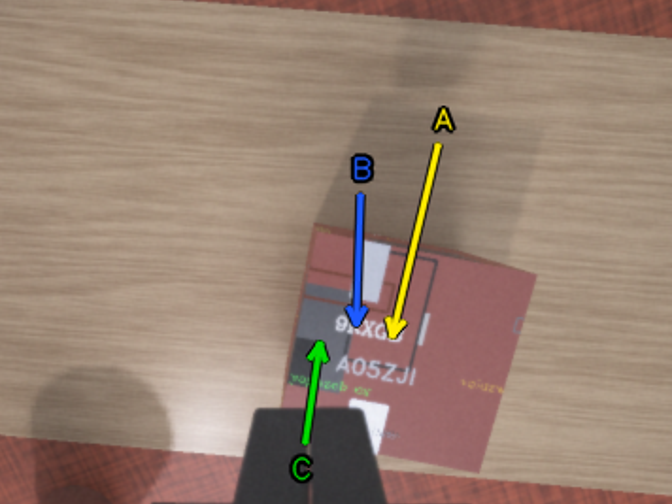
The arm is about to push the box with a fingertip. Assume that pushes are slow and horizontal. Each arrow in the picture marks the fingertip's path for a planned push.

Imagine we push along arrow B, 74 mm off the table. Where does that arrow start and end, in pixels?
From (360, 195) to (356, 323)

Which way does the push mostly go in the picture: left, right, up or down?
down

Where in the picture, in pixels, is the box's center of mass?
(383, 328)

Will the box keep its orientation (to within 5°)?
No.
